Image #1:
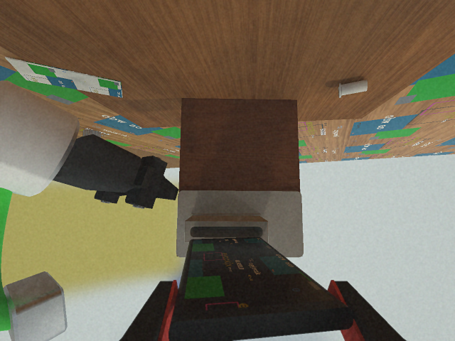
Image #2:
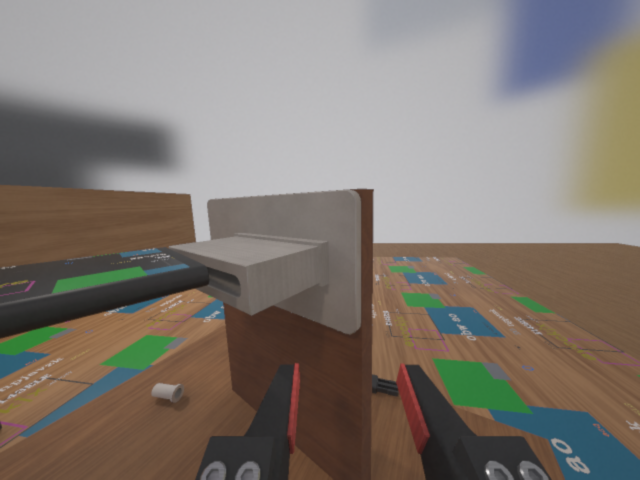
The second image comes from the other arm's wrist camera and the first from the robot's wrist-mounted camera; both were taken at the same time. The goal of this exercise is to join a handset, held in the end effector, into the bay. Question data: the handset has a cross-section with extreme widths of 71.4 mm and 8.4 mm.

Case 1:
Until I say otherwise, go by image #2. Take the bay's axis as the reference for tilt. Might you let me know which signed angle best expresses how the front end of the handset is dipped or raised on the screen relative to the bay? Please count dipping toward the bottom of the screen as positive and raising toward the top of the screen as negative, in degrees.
+2°

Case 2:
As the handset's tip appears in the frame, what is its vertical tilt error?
Tip tilted down

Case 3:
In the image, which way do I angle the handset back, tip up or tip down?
Tip up

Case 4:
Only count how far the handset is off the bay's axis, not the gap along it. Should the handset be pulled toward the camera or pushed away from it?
pushed

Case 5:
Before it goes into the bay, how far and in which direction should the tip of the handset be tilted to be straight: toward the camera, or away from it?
6° away from the camera

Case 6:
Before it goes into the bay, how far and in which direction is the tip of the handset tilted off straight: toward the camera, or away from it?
6° toward the camera

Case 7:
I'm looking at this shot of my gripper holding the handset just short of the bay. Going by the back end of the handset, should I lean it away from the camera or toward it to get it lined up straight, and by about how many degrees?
Toward the camera, 6°

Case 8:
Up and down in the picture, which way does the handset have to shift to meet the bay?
Down

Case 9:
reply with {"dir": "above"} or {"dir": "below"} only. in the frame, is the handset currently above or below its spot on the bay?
{"dir": "above"}

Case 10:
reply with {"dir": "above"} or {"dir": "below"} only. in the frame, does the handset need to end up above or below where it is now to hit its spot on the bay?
{"dir": "below"}
